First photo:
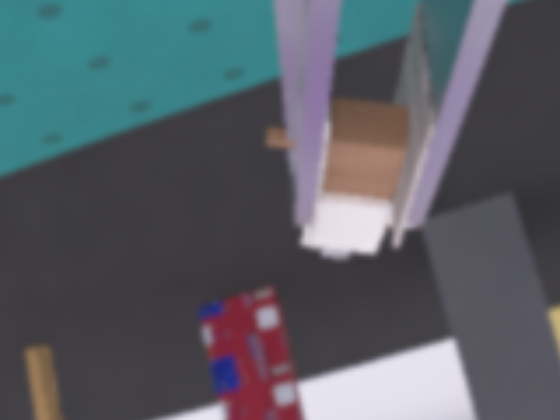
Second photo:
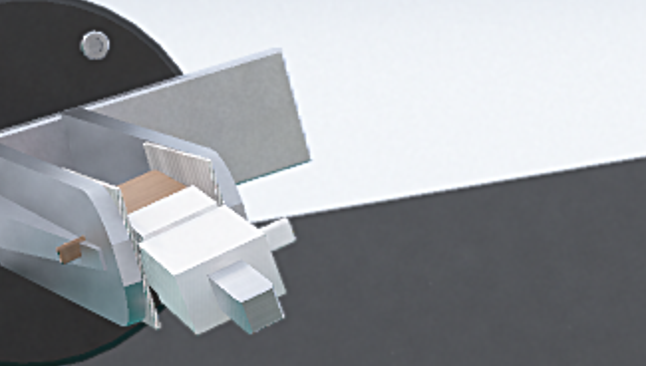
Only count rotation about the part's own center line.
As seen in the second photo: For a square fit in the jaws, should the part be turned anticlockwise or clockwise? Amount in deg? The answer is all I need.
7° clockwise
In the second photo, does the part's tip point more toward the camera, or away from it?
toward
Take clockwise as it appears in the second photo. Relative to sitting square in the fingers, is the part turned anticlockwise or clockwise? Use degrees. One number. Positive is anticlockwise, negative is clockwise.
7
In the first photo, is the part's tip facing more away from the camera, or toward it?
away
